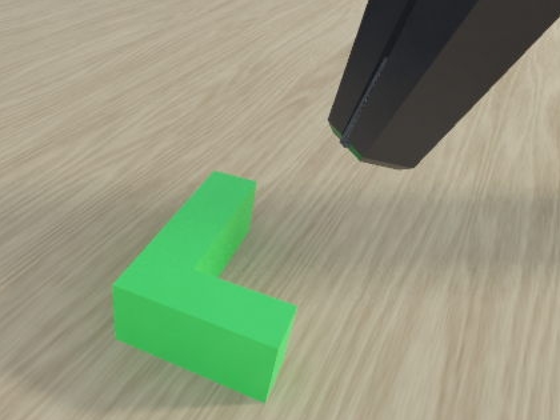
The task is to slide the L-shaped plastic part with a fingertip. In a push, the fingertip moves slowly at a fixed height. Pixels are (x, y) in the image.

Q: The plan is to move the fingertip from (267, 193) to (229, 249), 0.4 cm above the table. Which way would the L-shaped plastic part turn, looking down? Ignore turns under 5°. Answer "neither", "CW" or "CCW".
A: neither
